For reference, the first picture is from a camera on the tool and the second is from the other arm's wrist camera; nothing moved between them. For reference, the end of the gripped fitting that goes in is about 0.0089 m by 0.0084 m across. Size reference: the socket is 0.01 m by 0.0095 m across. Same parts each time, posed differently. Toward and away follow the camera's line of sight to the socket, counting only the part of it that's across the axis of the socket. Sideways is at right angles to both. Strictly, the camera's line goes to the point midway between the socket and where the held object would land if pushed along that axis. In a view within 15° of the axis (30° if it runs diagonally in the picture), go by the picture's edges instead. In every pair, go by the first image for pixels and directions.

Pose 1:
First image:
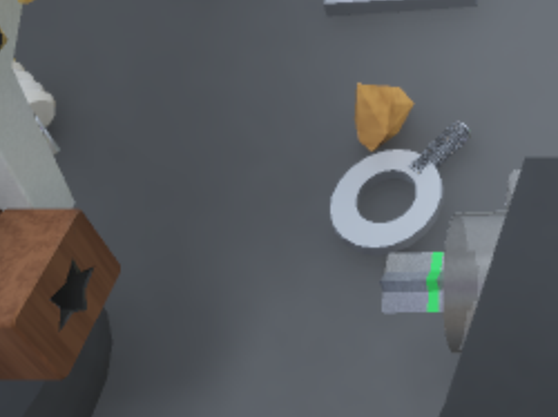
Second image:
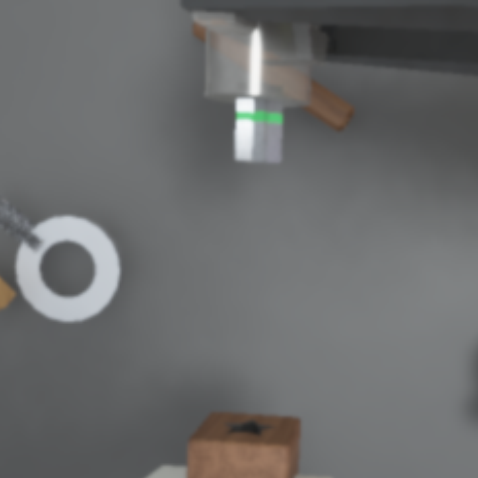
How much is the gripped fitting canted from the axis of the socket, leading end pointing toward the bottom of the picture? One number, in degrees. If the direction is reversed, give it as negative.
+1
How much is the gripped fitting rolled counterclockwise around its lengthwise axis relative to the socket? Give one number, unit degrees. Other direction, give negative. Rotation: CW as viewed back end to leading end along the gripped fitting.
-13

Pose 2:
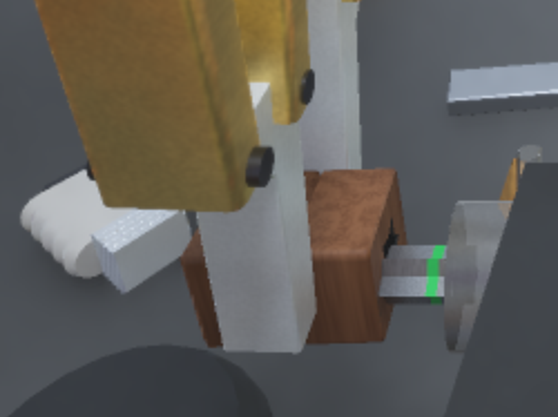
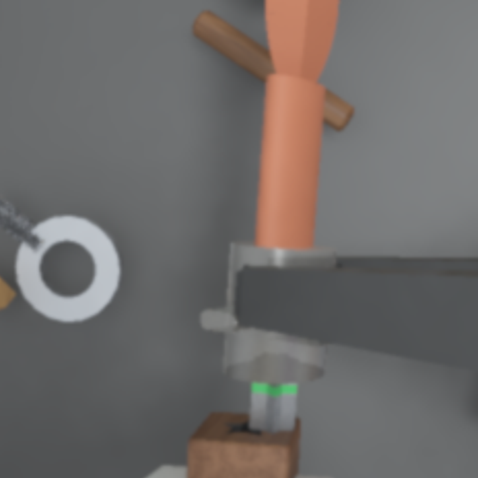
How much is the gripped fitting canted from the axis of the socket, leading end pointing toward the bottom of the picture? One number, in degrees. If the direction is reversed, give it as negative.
-1
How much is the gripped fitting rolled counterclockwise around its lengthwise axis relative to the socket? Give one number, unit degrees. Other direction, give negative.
-25

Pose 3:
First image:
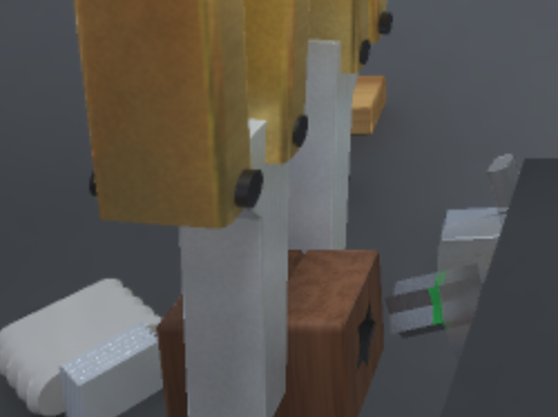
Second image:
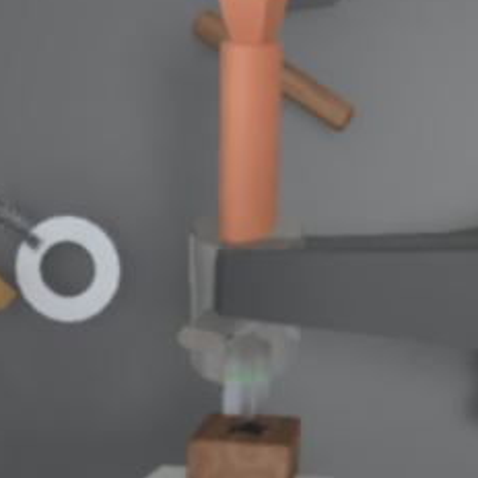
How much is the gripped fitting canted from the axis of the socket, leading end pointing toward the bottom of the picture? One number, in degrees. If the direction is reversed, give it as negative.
+11
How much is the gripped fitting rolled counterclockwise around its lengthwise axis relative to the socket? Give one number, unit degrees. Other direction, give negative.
-11

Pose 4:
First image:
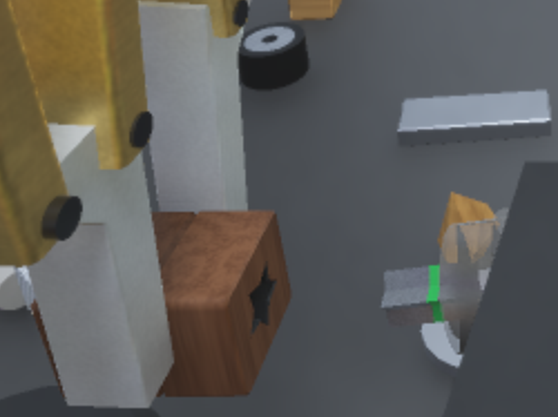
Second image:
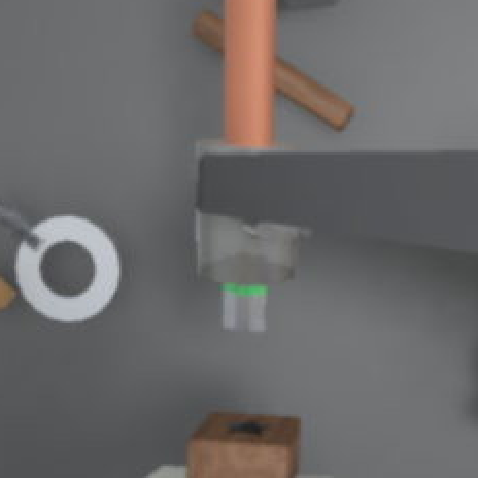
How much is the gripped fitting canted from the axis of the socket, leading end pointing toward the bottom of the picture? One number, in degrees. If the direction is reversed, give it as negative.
+6
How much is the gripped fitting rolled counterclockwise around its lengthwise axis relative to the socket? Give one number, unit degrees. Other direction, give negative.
+26

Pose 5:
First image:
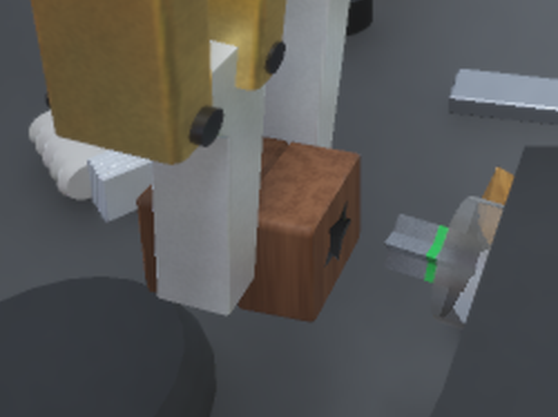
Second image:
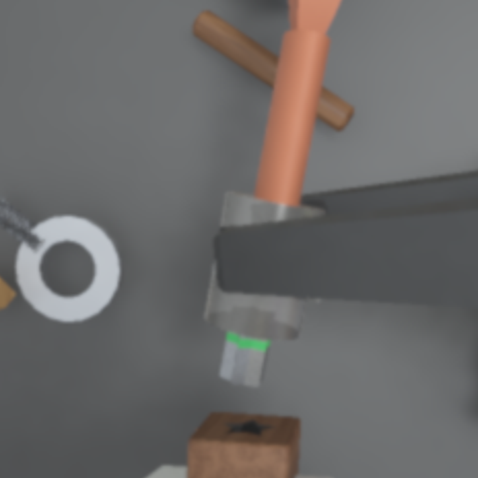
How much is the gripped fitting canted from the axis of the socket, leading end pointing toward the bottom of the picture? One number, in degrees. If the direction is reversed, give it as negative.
-6
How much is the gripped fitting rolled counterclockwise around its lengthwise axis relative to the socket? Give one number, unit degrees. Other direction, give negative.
+19

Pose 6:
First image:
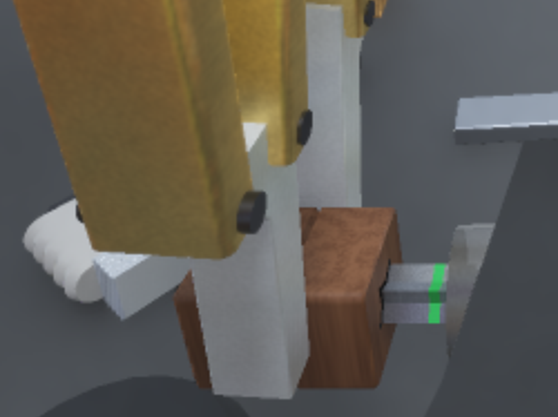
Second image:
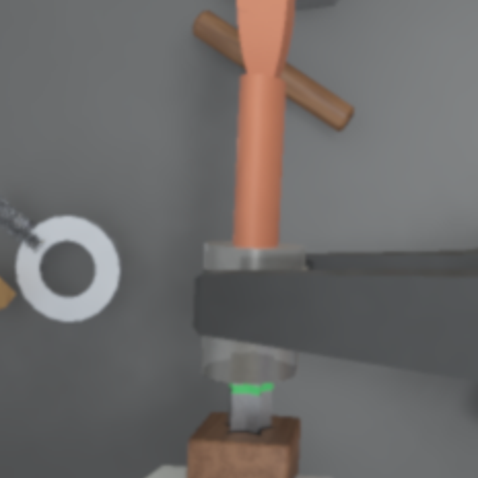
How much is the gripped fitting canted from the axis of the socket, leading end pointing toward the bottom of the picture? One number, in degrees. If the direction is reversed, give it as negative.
0
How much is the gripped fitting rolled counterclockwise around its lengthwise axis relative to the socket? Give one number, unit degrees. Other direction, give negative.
0
